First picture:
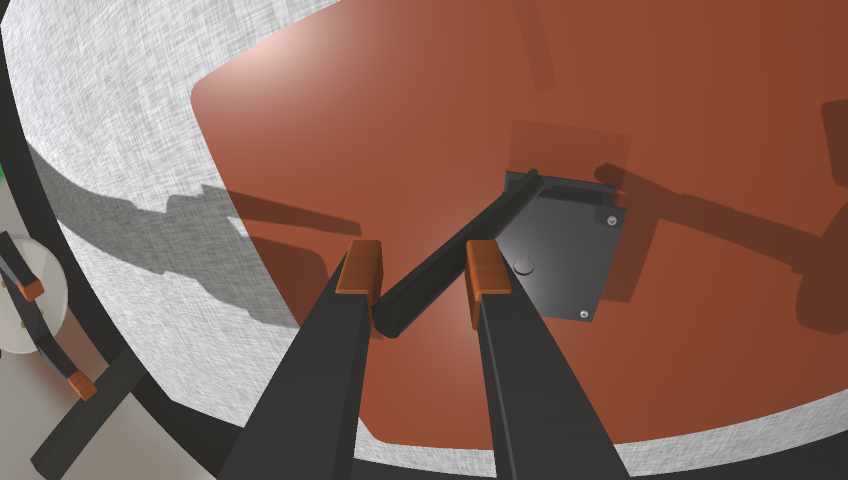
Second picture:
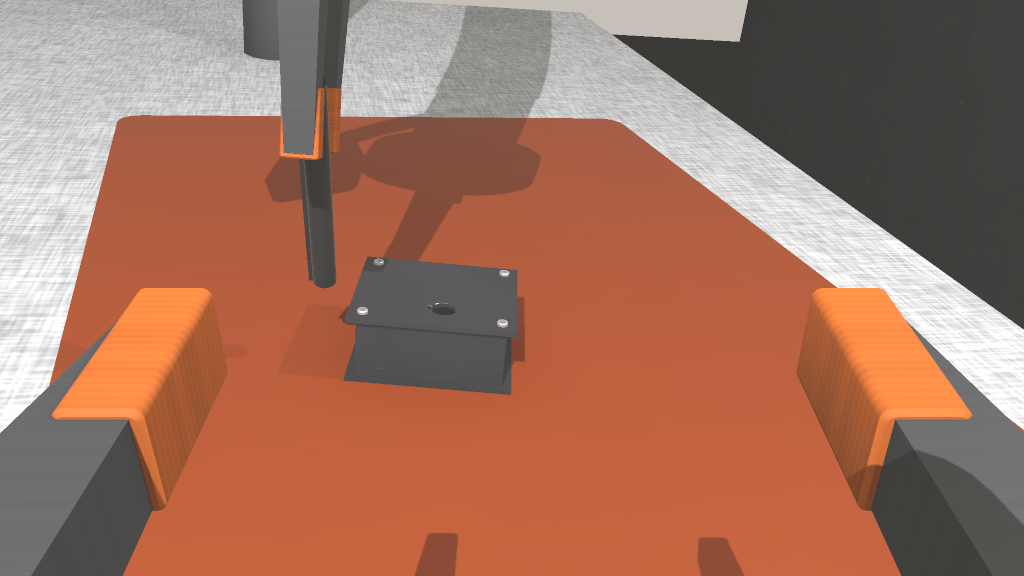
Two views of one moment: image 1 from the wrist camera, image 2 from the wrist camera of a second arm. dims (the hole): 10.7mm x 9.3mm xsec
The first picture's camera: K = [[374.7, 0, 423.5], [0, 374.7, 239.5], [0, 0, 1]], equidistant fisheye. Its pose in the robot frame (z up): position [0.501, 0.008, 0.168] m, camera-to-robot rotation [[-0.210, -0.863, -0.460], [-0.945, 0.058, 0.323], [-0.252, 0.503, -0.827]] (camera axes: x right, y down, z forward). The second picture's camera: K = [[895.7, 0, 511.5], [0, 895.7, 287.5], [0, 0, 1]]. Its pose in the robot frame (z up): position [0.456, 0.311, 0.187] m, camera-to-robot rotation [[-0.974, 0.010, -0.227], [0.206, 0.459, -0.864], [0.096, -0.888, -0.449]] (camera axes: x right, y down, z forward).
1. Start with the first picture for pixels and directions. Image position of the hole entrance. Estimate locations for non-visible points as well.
(524, 267)

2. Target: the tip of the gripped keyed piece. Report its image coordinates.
(533, 182)

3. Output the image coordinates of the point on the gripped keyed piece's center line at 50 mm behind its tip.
(469, 243)

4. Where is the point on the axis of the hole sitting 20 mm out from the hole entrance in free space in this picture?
(522, 294)

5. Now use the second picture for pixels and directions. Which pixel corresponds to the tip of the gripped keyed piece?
(324, 279)

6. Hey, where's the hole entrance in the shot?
(444, 308)

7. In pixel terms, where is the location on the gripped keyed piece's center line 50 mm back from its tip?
(318, 175)

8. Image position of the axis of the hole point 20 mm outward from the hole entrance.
(447, 260)

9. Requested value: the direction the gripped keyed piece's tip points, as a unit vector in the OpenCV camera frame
[-0.11, 0.67, 0.73]

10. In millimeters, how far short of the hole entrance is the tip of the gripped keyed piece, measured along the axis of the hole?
9 mm

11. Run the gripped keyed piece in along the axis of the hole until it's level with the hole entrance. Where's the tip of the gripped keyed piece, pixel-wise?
(324, 300)

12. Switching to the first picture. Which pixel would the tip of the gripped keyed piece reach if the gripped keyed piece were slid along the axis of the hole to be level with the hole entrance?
(533, 174)

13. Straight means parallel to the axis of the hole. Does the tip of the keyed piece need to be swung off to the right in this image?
No.

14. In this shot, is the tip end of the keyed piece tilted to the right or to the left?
It's tilted to the right.

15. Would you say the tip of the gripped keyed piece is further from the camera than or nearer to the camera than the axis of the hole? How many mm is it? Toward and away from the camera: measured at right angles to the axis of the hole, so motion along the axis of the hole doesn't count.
nearer, 44 mm

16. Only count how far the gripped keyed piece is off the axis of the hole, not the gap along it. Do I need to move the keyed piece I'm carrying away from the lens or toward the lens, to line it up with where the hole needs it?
I need to move it away from the lens.

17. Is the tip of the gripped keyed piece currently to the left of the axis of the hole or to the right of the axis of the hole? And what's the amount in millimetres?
right, 3 mm

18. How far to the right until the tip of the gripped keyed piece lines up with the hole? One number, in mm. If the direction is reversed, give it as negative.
-3

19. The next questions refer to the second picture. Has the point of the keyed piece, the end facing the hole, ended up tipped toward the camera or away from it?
Away from it

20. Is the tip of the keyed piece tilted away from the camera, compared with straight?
Yes
